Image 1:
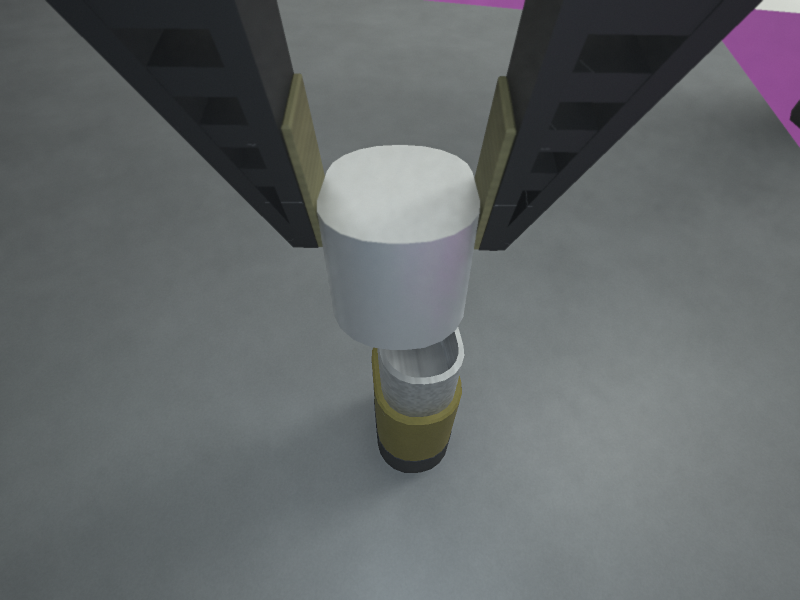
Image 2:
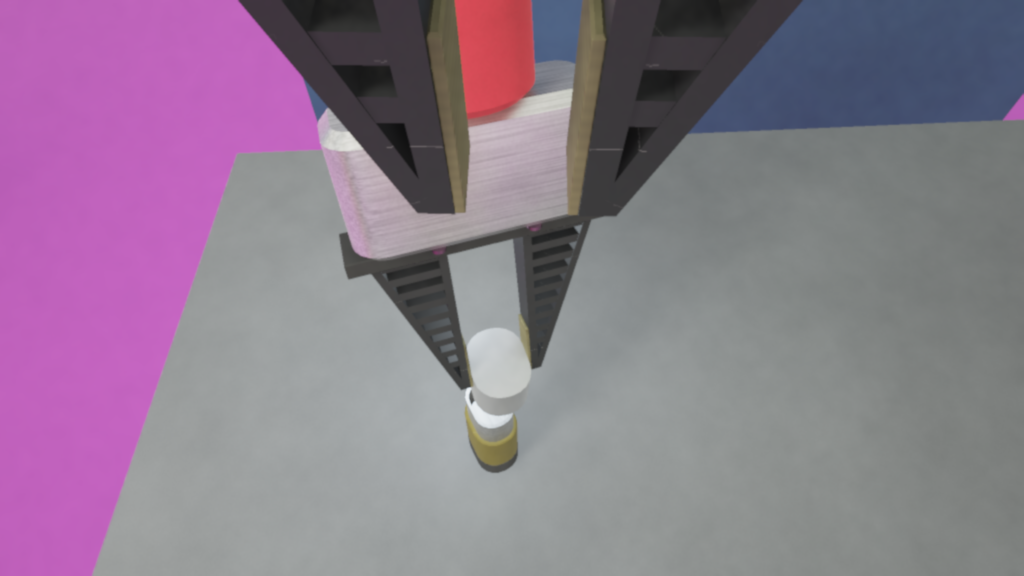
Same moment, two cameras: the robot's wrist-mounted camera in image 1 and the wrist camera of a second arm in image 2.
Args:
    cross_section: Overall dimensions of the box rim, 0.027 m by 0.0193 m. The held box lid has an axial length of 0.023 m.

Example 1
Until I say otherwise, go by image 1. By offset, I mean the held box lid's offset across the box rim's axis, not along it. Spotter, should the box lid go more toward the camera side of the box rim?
No

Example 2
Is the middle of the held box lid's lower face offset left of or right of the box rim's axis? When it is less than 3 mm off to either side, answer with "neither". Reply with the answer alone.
left

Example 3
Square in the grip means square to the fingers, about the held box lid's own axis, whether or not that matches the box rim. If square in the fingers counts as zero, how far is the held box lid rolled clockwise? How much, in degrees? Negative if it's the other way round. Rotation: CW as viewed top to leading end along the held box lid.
0

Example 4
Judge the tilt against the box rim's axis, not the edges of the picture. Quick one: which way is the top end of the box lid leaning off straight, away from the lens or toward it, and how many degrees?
Away from the lens, 6°

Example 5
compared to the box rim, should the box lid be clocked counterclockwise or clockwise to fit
counterclockwise

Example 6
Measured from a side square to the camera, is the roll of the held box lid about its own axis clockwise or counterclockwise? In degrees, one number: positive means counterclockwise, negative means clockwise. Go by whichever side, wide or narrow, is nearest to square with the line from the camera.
-1
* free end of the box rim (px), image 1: (418, 332)
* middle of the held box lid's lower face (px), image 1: (399, 288)
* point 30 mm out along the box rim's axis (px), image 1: (427, 234)
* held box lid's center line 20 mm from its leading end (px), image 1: (399, 199)
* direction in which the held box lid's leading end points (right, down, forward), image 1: [0.00, 0.73, 0.69]
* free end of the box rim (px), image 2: (489, 402)
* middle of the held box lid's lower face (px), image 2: (497, 382)
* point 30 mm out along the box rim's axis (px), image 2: (486, 371)
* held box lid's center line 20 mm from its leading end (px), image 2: (498, 364)
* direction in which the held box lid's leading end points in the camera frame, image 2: [-0.05, 0.52, 0.85]
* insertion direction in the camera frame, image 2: [0.00, 0.60, 0.80]
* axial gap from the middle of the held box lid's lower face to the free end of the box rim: 16.3 mm
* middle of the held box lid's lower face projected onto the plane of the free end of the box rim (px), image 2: (498, 398)
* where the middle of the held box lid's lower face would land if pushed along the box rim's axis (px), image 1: (398, 334)

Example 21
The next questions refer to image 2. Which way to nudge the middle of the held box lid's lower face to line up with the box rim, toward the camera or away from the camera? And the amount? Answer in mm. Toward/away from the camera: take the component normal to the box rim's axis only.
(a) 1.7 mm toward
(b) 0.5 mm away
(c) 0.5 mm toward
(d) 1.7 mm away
a

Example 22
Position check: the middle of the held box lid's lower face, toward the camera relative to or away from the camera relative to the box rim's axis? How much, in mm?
away, 1.7 mm
